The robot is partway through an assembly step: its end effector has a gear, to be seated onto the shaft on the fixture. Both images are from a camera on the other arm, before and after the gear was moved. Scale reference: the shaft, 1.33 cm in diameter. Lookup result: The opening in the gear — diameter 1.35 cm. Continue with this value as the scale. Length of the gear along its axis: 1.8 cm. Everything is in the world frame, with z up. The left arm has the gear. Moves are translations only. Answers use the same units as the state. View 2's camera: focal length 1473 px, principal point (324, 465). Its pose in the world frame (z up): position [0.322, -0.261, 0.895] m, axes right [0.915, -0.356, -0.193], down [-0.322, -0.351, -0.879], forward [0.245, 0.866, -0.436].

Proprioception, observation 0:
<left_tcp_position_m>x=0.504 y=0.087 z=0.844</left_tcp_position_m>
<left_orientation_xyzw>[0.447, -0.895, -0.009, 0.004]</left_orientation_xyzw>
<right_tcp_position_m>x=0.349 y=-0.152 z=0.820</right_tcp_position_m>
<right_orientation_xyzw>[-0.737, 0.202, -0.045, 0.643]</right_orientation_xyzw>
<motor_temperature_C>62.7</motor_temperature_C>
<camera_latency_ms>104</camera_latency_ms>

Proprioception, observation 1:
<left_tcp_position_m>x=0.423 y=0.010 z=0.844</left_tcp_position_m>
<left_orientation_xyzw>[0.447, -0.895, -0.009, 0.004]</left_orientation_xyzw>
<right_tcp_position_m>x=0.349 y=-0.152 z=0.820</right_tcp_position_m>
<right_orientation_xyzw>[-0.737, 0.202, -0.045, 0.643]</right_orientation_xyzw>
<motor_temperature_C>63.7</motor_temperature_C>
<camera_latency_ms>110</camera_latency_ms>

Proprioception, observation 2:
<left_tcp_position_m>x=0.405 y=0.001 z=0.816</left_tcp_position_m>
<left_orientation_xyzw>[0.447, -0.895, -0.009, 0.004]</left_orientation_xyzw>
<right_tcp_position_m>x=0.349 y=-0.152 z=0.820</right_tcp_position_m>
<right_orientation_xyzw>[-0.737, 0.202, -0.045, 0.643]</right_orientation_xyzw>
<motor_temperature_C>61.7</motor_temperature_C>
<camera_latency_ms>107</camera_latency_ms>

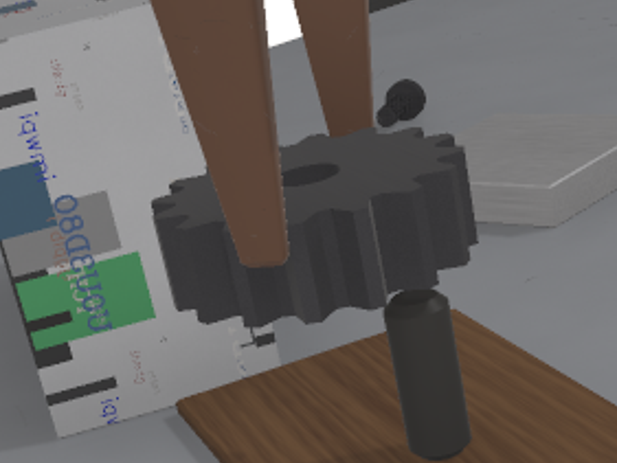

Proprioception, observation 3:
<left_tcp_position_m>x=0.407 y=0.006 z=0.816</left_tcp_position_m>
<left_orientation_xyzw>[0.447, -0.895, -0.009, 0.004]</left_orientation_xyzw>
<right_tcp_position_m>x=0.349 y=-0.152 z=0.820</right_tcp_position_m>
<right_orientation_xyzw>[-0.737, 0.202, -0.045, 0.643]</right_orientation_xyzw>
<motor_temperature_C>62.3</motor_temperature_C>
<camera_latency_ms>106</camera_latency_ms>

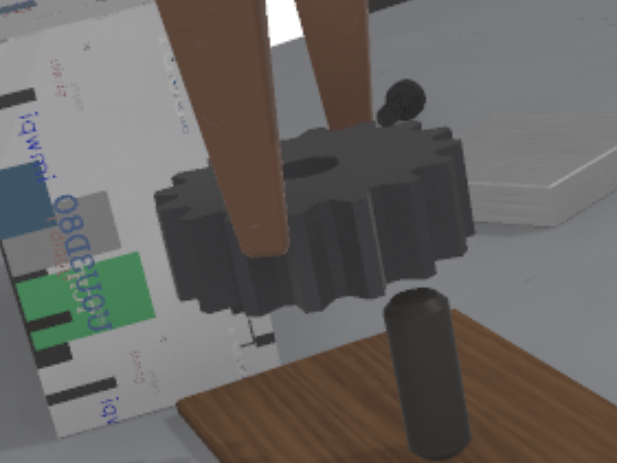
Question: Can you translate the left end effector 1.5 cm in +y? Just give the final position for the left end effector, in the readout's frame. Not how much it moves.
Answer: x=0.407 y=0.021 z=0.816
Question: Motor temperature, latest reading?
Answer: 62.3 C
